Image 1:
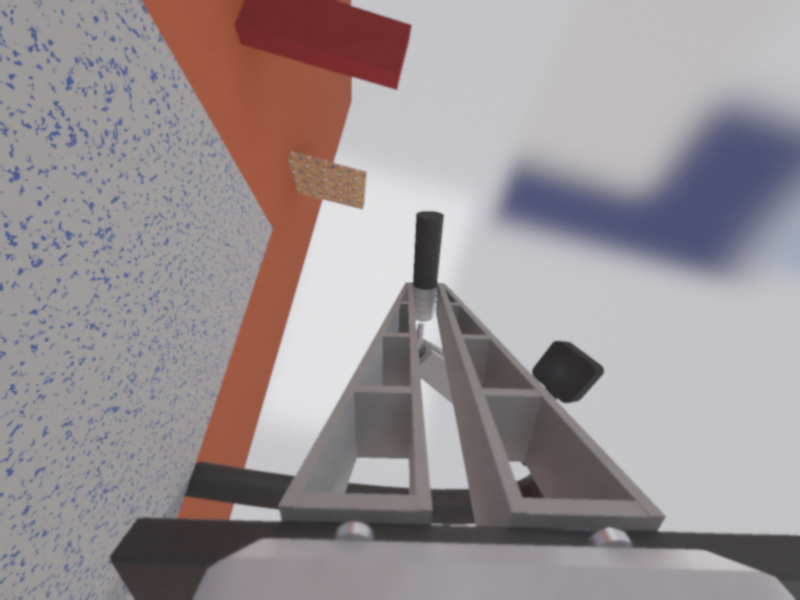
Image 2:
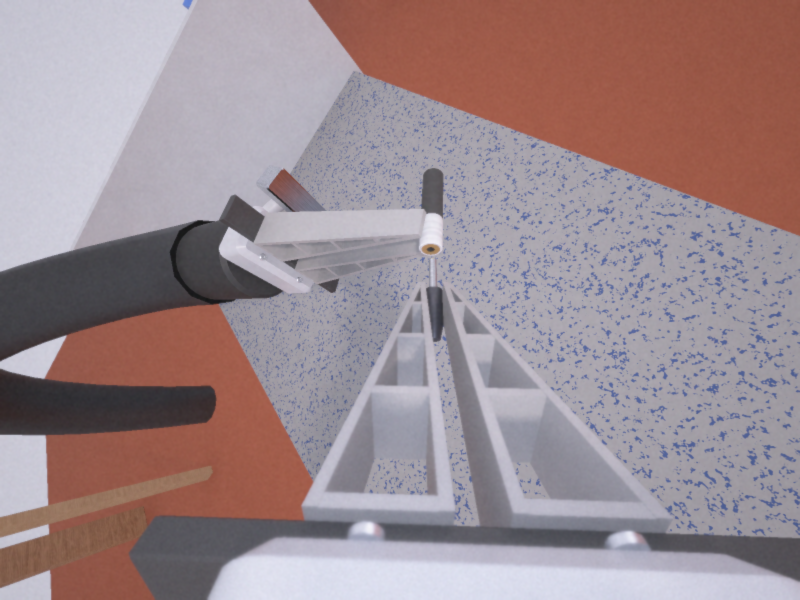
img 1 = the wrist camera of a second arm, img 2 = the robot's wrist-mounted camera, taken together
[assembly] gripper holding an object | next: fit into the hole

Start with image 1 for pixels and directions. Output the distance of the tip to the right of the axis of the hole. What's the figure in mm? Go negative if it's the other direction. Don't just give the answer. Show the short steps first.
Tip at [421, 324], hole at [422, 315]
Gap along the axis ≈ 6.4 mm
Pushed straight in, it lands at [421, 314]
Its miss has a component of 0.7 px left
Scale that way ≈ 1.93 px/mm
Offset = 0.7 / 1.93 = 0.4 mm
Final answer: -0.4
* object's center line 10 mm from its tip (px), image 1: [419, 338]
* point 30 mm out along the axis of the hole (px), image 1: [419, 358]
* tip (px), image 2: [432, 259]
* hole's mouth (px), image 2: [430, 249]
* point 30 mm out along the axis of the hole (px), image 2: [429, 300]
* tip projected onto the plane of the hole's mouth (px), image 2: [432, 249]
